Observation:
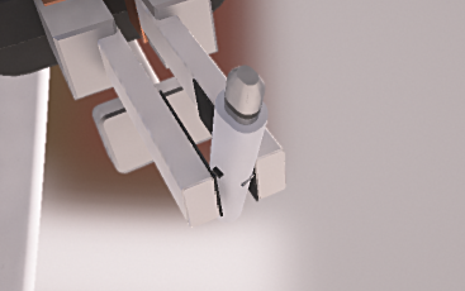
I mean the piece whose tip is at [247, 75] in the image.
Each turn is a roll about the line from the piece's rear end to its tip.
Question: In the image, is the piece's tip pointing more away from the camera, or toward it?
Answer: Toward
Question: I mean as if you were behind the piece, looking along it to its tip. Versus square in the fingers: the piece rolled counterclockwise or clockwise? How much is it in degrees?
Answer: Clockwise, 20°
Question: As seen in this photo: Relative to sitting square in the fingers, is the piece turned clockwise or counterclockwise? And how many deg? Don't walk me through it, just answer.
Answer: Counterclockwise, 20°
